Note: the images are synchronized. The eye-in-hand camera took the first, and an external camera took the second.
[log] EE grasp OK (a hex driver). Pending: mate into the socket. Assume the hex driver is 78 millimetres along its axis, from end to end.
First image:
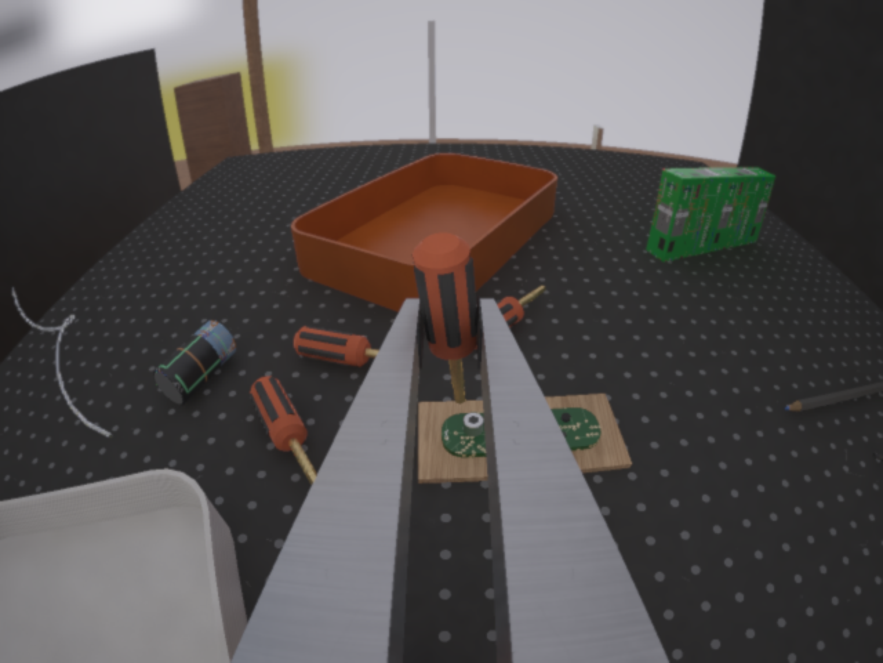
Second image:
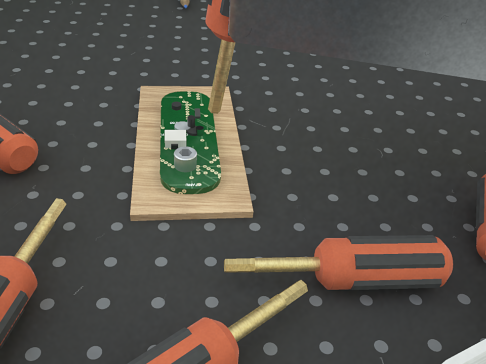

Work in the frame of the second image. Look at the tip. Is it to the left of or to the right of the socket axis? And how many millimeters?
right, 10.9 mm
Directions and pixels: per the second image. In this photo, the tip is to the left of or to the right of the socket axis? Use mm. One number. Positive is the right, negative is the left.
10.9
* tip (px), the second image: [214, 110]
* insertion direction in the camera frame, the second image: [-0.07, 0.77, 0.63]
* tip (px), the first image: [460, 400]
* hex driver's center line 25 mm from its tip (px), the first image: [455, 360]
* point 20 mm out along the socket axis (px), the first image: [475, 390]
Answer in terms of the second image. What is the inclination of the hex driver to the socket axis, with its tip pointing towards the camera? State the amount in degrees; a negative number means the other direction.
-5
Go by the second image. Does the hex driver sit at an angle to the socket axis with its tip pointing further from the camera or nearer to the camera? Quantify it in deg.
further, 5°
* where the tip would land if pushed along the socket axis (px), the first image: [459, 437]
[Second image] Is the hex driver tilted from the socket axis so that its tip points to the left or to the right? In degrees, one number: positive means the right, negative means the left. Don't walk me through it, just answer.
-7
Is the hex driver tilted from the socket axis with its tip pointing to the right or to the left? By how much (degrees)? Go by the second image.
left, 7°
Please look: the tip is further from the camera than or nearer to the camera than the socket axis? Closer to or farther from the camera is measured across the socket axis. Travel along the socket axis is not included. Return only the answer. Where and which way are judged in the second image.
nearer
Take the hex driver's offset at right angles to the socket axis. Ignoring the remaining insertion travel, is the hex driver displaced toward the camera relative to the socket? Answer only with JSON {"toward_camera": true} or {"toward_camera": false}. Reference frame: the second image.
{"toward_camera": true}
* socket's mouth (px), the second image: [185, 152]
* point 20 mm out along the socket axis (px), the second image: [185, 111]
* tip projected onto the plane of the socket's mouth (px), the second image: [211, 162]
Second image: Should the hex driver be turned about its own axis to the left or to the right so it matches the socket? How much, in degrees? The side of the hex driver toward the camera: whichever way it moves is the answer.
Unclear from this view: probably between 18° left and 14° right. A closer look or another angle would help.
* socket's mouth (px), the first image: [473, 419]
